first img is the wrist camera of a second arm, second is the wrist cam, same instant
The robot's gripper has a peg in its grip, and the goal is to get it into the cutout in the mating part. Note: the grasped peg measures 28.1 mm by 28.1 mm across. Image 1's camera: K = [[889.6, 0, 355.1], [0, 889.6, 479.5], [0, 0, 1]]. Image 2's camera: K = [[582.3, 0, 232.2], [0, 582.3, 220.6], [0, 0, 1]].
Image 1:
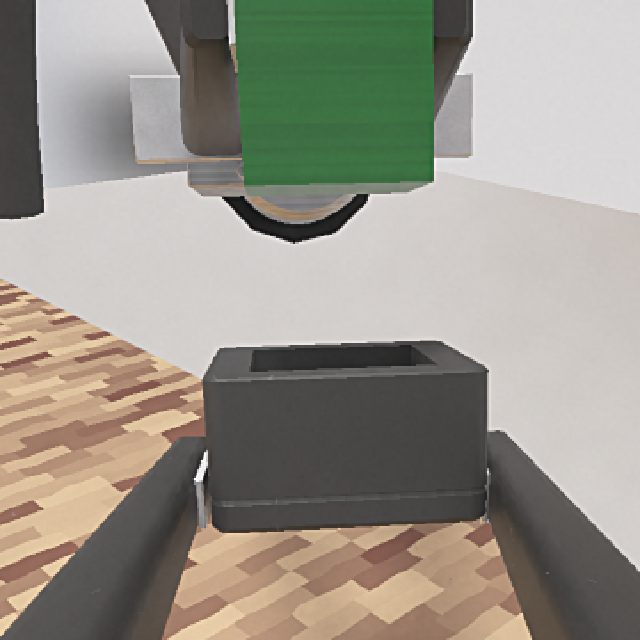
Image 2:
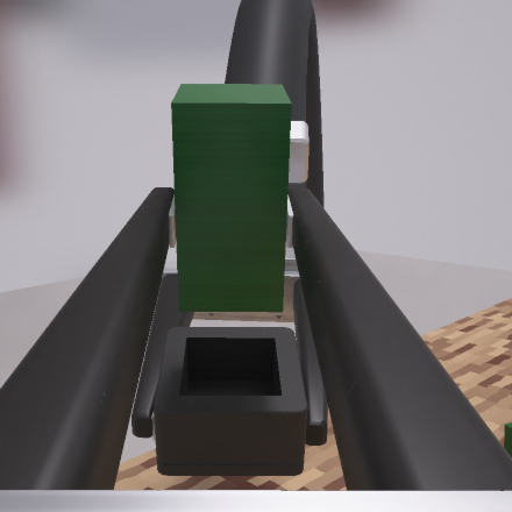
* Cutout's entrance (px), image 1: [338, 357]
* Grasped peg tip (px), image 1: [333, 189]
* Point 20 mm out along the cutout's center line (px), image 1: [334, 235]
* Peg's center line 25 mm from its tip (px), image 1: [328, 21]
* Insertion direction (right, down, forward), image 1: [0.02, 0.97, 0.26]
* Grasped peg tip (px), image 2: [230, 286]
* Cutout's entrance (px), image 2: [230, 364]
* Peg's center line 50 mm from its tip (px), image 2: [231, 116]
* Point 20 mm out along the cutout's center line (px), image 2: [230, 308]
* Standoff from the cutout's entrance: 27.2 mm
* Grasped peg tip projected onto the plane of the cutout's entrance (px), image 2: [230, 364]
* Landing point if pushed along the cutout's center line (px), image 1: [338, 357]
